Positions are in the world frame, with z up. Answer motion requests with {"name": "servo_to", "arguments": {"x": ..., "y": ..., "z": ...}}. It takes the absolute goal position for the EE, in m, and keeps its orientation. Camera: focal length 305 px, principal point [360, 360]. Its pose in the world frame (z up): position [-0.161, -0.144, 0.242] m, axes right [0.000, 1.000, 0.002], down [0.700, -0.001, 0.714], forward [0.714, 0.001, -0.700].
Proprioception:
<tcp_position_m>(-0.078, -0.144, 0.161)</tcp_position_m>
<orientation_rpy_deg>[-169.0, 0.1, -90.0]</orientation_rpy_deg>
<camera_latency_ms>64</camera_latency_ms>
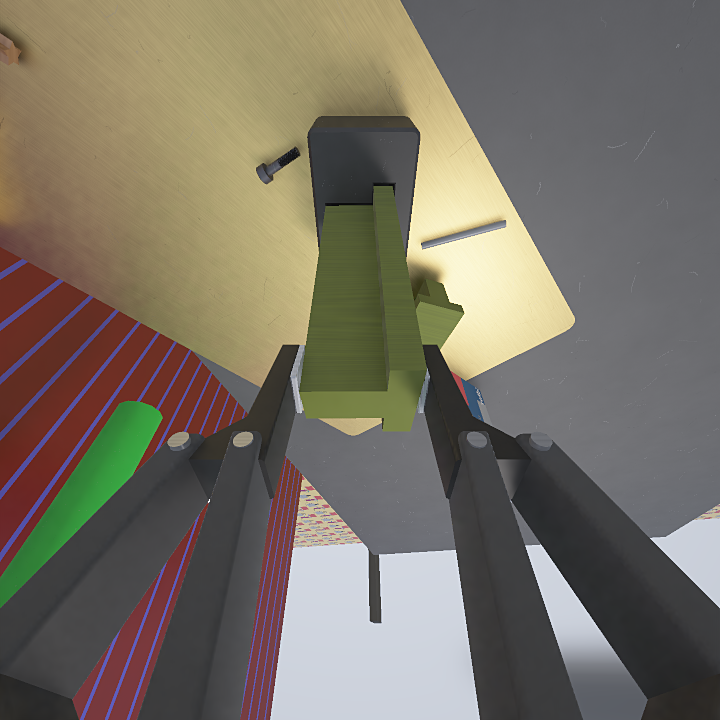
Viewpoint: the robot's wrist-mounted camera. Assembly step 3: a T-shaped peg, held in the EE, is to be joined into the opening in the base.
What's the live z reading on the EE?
0.161 m

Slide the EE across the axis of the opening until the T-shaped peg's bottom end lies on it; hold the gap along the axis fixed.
{"name": "servo_to", "arguments": {"x": -0.077, "y": -0.143, "z": 0.161}}

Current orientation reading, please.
[-169.0, 0.1, -90.0]
